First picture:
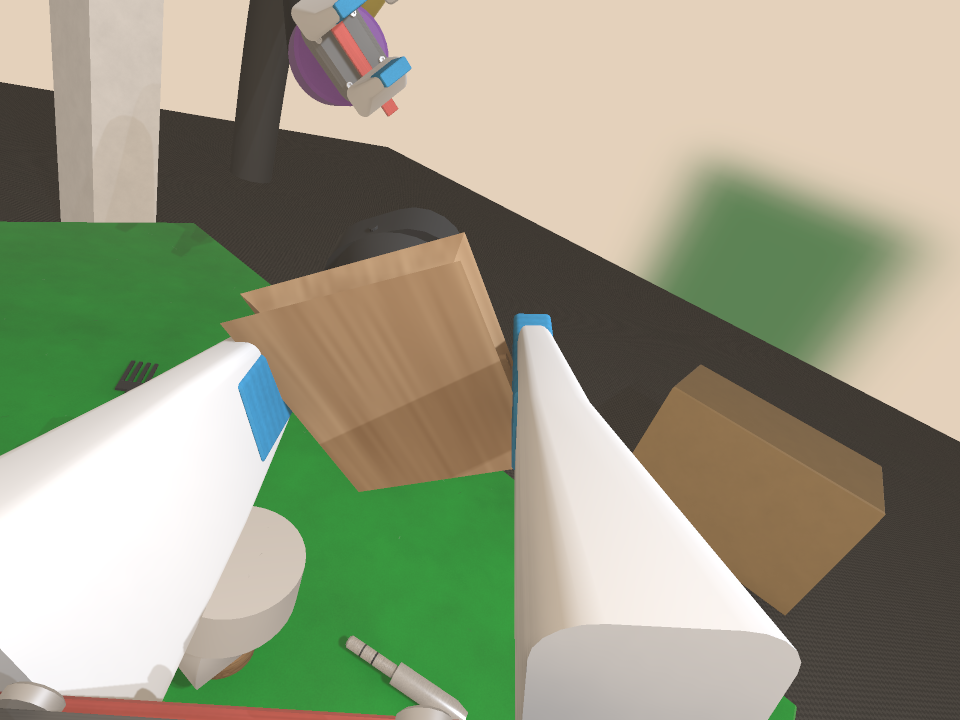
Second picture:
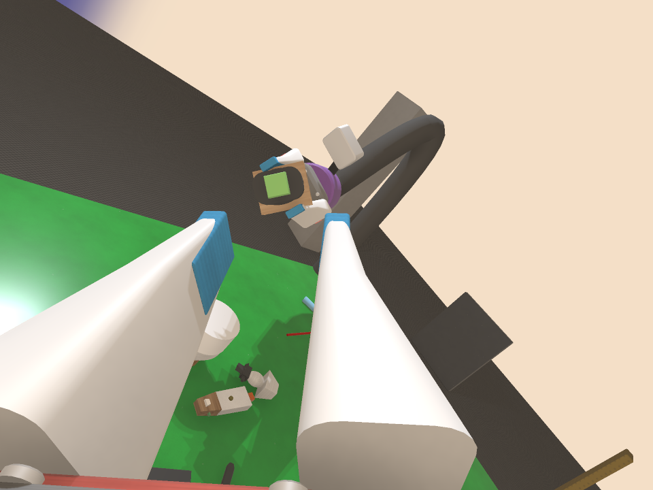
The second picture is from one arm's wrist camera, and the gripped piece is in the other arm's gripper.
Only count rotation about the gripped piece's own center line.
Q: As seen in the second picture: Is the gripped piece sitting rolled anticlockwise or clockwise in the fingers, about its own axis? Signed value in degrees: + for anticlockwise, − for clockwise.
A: -17
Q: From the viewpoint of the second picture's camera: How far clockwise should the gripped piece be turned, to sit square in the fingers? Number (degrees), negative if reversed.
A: -17
